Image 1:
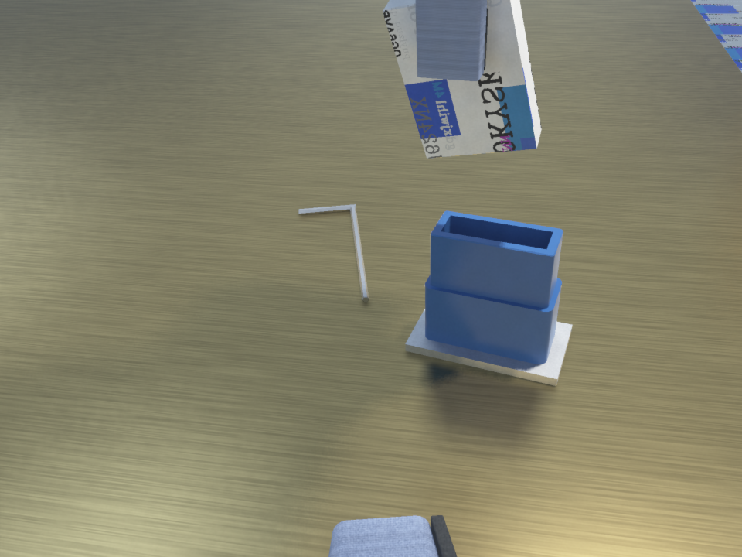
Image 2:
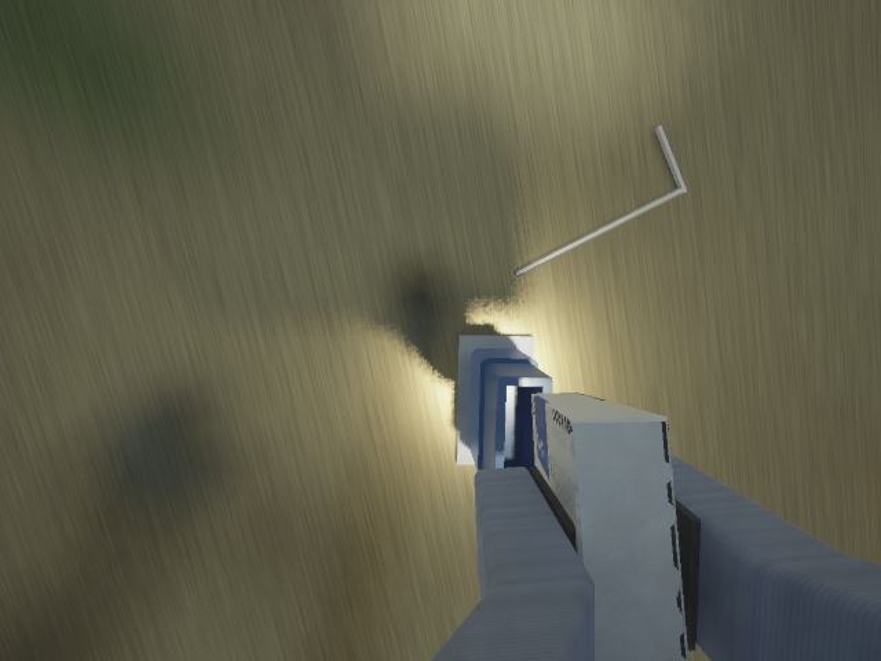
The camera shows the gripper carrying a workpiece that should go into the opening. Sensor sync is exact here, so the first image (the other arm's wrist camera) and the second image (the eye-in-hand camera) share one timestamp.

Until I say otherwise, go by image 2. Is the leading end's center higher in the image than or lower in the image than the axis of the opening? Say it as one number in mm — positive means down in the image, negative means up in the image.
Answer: -6.6

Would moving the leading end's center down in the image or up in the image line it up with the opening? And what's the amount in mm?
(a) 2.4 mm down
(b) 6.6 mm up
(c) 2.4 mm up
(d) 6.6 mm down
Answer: d

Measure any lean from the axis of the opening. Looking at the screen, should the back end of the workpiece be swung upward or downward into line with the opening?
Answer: downward

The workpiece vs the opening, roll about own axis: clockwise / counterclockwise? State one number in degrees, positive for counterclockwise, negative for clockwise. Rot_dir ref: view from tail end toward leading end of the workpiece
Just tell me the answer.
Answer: 3.4

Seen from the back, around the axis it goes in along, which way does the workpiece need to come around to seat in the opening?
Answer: Clockwise

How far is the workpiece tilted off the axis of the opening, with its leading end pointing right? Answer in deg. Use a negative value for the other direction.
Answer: 10.8

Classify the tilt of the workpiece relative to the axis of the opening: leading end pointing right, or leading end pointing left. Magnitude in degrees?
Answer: 10.8 degrees right
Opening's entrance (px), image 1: [496, 231]
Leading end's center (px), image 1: [483, 144]
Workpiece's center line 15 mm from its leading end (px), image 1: [474, 106]
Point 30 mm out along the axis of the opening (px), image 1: [501, 157]
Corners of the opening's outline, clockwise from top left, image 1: [450, 215], [553, 231], [546, 249], [440, 231]
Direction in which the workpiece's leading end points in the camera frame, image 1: [0.30, 0.72, 0.63]
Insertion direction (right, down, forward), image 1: [0.05, 0.82, 0.58]
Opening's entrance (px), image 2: [522, 442]
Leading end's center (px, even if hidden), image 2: [558, 468]
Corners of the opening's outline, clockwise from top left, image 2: [506, 386], [543, 386], [538, 496], [502, 497]
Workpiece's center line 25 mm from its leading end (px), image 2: [579, 501]
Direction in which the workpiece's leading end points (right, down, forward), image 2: [0.13, 0.08, 0.99]
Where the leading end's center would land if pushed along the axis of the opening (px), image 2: [523, 423]
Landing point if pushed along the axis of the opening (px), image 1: [479, 228]

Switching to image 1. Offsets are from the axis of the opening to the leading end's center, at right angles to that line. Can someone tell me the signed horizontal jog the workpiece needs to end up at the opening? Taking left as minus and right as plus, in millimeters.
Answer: +6.4 mm

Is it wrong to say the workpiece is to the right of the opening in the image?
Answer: Yes
